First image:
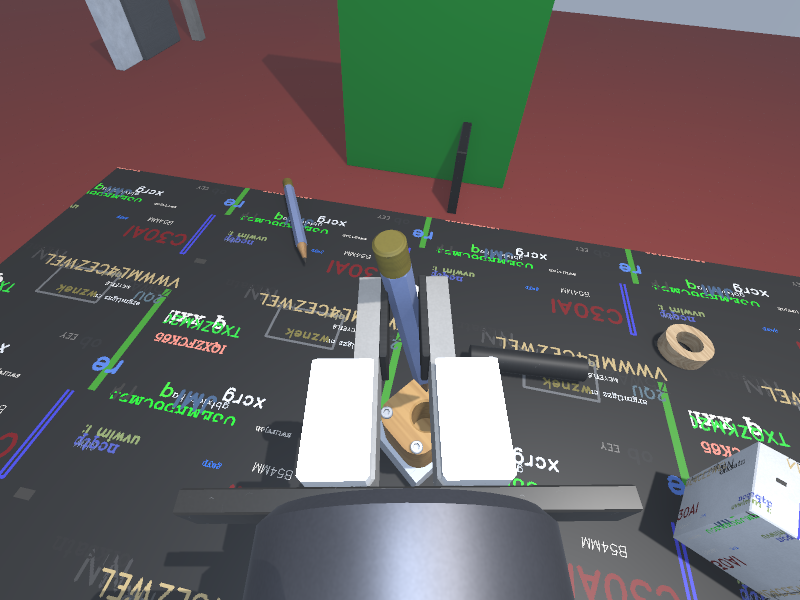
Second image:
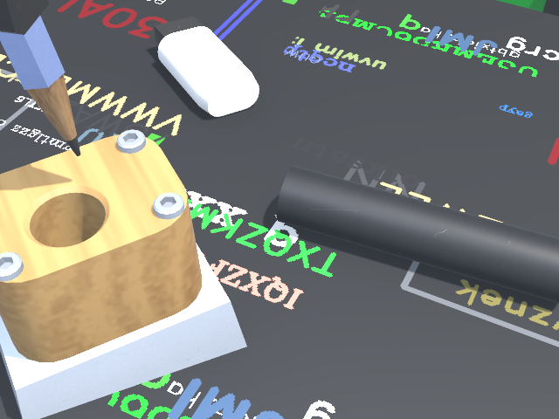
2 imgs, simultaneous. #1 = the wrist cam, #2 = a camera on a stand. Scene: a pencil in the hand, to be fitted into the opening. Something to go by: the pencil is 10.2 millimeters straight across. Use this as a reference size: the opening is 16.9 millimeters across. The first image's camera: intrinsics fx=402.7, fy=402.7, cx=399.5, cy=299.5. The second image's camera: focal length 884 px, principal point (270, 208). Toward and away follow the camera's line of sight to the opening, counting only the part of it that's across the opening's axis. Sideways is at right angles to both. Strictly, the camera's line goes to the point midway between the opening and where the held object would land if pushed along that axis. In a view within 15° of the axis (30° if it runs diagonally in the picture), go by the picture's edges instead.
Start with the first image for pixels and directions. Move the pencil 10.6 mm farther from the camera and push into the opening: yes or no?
No. That move goes the wrong way. Swing the pencil's back end 5° right and 4° farther from the camera, pivoting on its leading end. Shift the pencil 10.6 mm closer to the camera. Then push it straight in.
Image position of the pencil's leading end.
(426, 391)
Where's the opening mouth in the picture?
(426, 415)
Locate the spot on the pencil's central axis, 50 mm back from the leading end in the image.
(417, 353)
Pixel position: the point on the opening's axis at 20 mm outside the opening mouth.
(426, 401)
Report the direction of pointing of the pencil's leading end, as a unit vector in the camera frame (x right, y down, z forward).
[0.14, 0.53, 0.84]
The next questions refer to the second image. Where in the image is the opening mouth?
(66, 215)
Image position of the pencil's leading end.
(78, 154)
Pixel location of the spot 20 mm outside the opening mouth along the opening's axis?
(44, 147)
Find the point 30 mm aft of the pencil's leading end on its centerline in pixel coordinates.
(28, 46)
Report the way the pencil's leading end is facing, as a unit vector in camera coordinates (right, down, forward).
[0.17, 0.67, 0.73]
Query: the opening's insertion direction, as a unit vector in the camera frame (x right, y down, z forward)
[0.06, 0.70, 0.71]
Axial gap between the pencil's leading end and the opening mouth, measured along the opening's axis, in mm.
8.7 mm
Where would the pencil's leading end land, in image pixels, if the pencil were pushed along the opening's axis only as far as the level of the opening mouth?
(86, 183)
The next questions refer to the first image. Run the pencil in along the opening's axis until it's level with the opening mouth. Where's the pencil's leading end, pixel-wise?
(426, 397)
